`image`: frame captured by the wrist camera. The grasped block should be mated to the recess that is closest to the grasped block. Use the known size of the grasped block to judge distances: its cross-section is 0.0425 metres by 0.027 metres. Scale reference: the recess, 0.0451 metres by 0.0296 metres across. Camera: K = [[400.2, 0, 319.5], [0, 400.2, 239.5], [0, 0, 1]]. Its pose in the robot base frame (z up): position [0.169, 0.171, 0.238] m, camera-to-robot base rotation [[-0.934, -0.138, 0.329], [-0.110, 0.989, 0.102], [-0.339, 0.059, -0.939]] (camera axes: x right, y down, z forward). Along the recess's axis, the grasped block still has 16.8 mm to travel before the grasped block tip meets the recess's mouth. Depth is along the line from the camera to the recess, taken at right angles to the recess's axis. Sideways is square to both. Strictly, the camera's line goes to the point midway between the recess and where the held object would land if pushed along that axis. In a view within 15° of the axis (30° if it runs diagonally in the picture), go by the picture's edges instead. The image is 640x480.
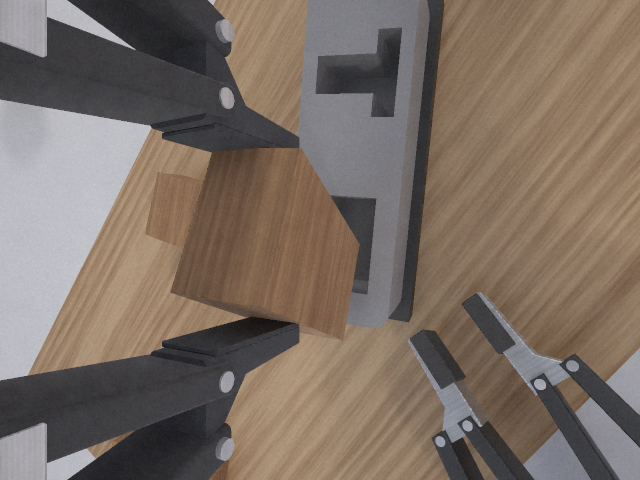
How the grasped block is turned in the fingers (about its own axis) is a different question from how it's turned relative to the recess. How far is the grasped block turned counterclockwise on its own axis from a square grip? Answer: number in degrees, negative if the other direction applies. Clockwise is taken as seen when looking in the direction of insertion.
-6

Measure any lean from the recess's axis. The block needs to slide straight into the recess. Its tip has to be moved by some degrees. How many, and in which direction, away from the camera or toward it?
11 degrees, toward the camera.

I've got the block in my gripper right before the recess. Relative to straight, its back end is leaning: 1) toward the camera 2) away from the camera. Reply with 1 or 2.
1

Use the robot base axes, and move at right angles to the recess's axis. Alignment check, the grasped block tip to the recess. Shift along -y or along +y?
-y

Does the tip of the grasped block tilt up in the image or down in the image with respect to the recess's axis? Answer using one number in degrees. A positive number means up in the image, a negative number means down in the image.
-20

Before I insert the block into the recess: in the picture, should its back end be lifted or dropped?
Dropped

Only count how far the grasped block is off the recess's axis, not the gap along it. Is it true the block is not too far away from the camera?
No

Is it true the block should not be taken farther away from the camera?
Yes

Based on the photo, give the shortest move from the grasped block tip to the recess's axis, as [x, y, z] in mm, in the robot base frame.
[-1.5, -18.4, 0.0]

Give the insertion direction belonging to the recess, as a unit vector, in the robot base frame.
[0.00, 0.00, -1.00]

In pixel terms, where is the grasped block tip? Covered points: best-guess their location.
(322, 286)

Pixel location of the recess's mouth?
(341, 243)

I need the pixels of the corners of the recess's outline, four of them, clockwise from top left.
(316, 193), (376, 198), (367, 294), (308, 285)

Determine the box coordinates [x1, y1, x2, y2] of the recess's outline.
[308, 193, 376, 294]

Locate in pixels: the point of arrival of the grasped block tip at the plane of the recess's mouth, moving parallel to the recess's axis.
(333, 280)

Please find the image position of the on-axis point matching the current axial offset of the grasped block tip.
(330, 246)
